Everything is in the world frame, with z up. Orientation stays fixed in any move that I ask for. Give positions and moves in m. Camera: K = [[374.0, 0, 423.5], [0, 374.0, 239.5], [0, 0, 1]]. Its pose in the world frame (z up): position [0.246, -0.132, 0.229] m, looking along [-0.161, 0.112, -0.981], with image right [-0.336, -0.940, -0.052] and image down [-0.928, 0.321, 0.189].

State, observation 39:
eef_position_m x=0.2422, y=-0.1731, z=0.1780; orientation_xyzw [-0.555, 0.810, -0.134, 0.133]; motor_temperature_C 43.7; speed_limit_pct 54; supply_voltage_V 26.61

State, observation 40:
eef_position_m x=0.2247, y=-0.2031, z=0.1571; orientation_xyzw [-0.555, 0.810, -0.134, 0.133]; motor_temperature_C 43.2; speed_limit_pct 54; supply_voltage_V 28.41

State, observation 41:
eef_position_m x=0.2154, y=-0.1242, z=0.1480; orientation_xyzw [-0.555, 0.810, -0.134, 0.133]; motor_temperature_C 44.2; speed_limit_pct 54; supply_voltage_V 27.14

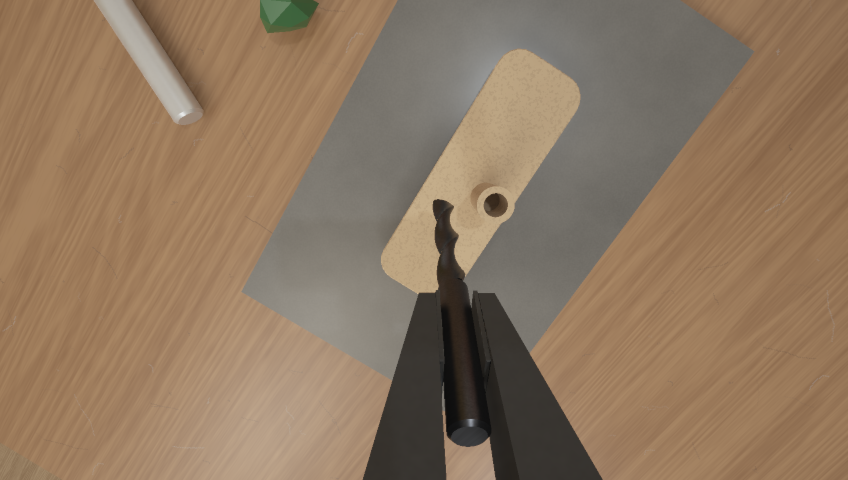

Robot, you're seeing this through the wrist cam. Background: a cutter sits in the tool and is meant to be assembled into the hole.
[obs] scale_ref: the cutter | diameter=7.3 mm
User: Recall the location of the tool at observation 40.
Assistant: x=0.2247, y=-0.2031, z=0.1571

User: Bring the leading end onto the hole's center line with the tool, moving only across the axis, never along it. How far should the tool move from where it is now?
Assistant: x=-0.0069, y=-0.0173, z=0.0000
